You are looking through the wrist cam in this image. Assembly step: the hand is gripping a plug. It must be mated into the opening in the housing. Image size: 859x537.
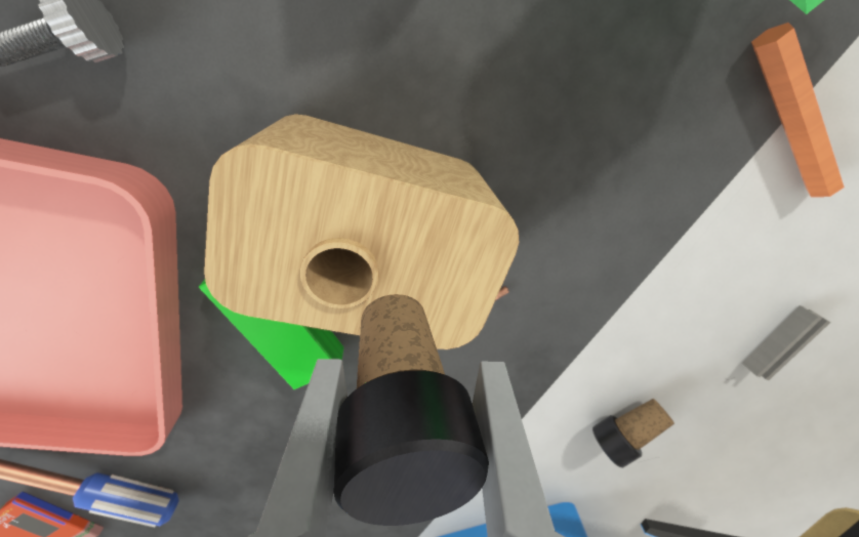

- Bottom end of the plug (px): (393, 319)
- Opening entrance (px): (339, 277)
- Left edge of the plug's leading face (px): (361, 318)
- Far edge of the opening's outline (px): (337, 304)
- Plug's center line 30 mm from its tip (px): (409, 443)
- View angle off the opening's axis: 31.9°
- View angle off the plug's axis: 43.7°
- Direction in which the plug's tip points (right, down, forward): [-0.16, -0.55, 0.82]
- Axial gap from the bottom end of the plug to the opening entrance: 19.9 mm
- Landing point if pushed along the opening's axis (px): (392, 274)
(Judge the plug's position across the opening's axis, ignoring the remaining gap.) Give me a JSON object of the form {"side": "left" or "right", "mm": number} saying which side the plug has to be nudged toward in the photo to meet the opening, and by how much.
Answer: {"side": "left", "mm": 14.4}
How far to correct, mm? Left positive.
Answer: 14.4 mm
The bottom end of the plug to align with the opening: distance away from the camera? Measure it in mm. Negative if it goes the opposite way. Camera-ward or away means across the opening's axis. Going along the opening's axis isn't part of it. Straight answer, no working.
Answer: 2.4
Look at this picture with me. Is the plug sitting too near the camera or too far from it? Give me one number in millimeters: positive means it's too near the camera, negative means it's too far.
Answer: +2.4 mm
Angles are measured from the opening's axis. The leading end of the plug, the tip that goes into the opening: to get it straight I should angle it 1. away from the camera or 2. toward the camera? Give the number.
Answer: 1
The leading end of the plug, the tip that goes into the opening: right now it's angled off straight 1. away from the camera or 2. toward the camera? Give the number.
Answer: 2
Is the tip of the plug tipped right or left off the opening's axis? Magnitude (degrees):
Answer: Left, 5.2°
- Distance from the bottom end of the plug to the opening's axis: 14.6 mm
